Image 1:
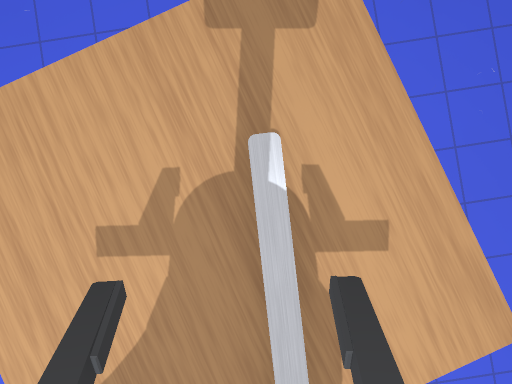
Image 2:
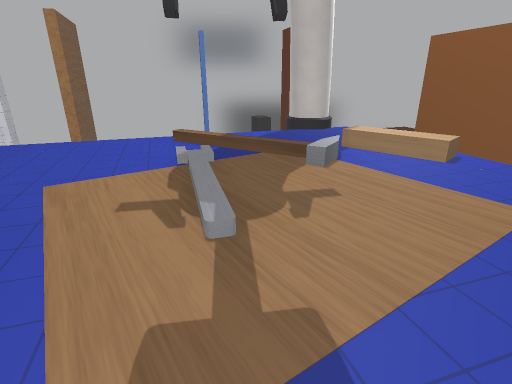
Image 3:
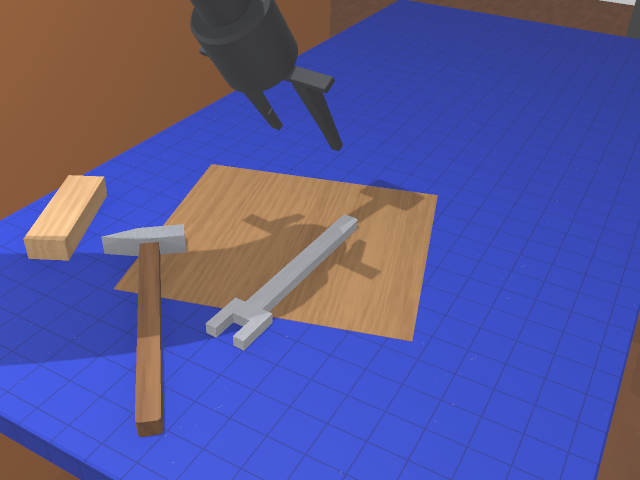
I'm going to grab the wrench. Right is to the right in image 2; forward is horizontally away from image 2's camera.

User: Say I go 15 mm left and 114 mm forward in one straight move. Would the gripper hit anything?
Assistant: No.
